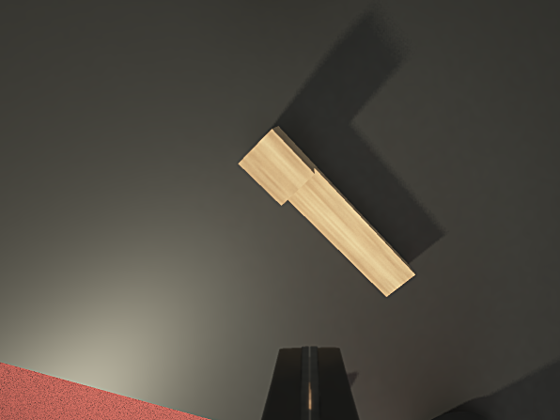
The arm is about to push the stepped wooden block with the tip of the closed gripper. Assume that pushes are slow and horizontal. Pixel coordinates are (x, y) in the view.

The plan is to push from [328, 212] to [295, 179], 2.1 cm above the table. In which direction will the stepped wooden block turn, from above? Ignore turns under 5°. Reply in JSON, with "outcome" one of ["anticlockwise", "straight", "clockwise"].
{"outcome": "straight"}
